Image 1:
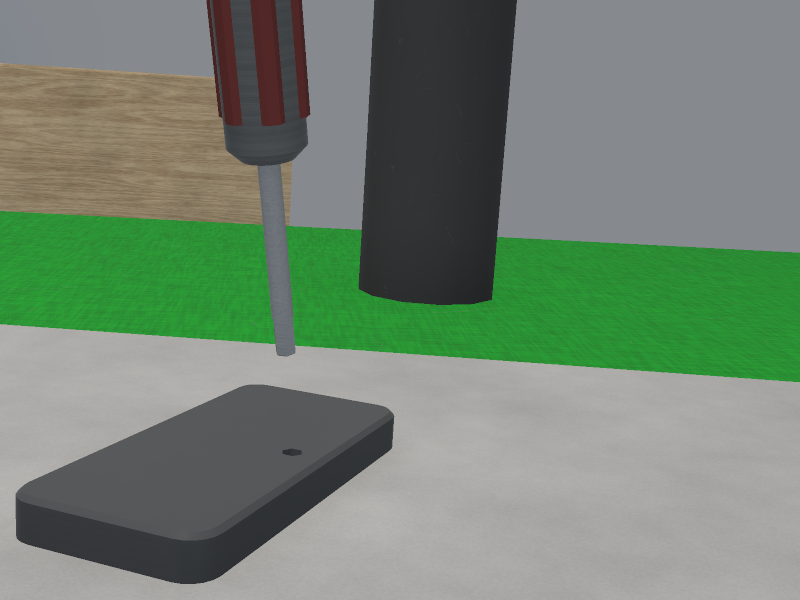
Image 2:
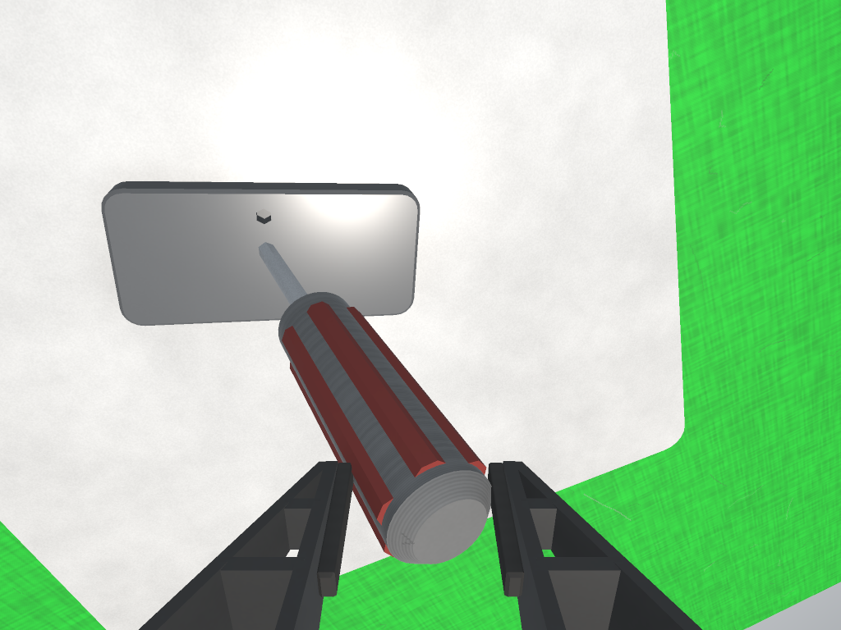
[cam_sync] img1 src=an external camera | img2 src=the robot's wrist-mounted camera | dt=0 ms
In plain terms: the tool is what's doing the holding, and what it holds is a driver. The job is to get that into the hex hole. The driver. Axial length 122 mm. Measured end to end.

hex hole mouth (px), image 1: [292, 452]
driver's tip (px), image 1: [285, 352]
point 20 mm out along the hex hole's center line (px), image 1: [295, 376]
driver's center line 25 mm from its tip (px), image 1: [277, 259]
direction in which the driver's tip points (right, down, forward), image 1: [0.04, 0.92, 0.39]
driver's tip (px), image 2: [266, 249]
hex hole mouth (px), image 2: [263, 216]
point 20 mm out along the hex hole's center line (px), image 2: [263, 235]
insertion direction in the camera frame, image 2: [-0.22, -0.45, 0.86]
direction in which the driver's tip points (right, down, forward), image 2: [-0.44, -0.45, 0.78]
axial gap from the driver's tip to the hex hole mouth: 26.0 mm
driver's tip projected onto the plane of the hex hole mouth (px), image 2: [266, 223]
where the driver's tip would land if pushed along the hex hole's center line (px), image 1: [281, 451]
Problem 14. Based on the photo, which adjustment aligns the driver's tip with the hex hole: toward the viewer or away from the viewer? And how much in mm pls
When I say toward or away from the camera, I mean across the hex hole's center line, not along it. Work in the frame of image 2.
2.6 mm toward
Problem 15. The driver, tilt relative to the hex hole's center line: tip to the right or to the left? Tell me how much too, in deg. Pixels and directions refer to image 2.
14° left
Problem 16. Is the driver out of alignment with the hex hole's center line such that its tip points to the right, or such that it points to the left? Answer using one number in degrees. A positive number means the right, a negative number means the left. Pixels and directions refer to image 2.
-14
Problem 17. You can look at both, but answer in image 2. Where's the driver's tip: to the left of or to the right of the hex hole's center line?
right
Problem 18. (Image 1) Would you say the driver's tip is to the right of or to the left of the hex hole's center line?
left
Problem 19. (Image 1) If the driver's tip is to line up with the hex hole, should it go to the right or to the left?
right
